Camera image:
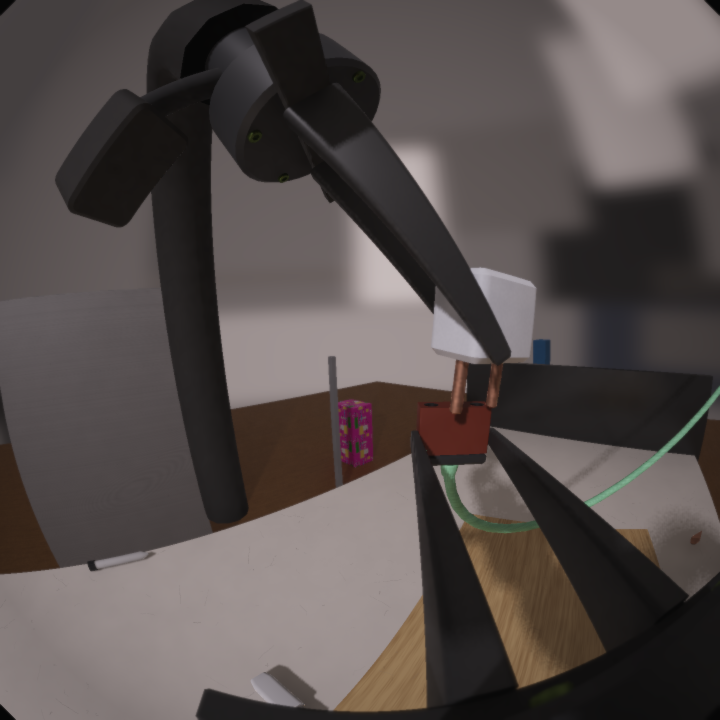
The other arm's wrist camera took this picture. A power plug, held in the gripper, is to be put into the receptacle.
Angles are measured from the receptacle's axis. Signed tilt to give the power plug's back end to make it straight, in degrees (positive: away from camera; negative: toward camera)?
+2.2°
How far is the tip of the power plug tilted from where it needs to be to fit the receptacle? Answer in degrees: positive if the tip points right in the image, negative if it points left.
-4.5°
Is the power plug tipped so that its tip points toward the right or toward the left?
Its tip points toward the left.
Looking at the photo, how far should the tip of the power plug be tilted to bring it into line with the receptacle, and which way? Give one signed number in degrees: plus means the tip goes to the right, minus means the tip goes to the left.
4.5°
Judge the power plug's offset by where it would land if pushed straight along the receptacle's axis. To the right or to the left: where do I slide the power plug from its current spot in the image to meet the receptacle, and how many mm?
To the left, 7.7 mm
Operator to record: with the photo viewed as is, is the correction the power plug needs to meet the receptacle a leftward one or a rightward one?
Leftward
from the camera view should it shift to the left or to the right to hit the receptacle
to the left
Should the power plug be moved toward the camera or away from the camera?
away from the camera
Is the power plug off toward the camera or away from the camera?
toward the camera
